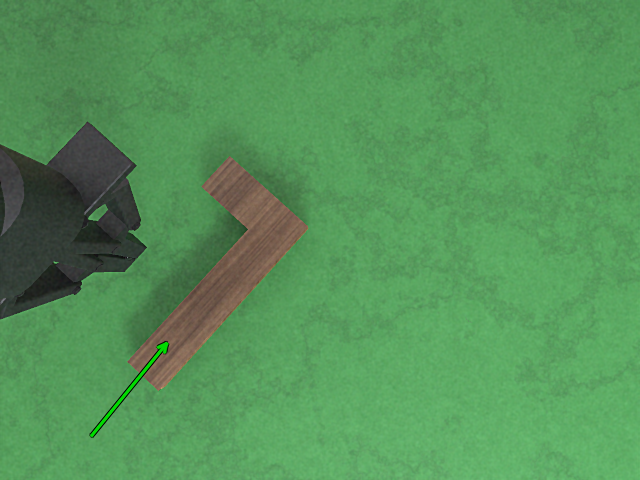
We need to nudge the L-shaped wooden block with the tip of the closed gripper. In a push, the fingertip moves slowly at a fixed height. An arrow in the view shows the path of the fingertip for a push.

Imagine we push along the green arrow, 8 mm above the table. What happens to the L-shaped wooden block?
It slides along with almost no turn.
